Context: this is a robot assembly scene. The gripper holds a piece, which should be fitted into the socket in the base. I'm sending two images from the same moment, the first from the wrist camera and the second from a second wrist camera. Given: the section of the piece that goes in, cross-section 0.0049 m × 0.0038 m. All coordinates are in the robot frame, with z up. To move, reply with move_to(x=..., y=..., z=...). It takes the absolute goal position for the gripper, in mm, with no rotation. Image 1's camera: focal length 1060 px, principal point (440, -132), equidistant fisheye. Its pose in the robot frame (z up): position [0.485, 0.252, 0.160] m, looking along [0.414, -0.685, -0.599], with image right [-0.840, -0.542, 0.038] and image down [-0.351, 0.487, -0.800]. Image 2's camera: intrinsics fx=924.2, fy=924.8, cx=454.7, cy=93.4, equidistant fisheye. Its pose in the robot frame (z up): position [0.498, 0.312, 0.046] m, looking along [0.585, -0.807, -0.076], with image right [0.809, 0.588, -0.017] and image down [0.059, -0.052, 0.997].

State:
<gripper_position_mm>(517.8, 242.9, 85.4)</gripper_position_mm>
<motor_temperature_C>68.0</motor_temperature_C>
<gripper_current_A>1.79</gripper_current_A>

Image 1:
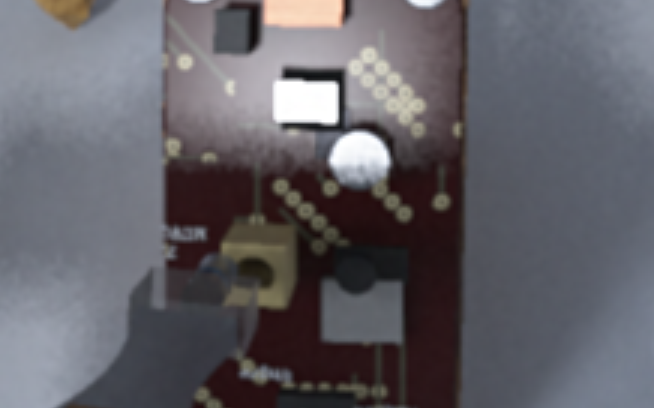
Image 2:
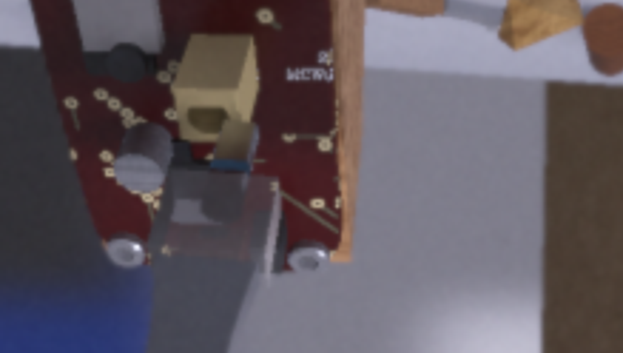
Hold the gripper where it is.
move_to(x=517.8, y=242.9, z=85.4)
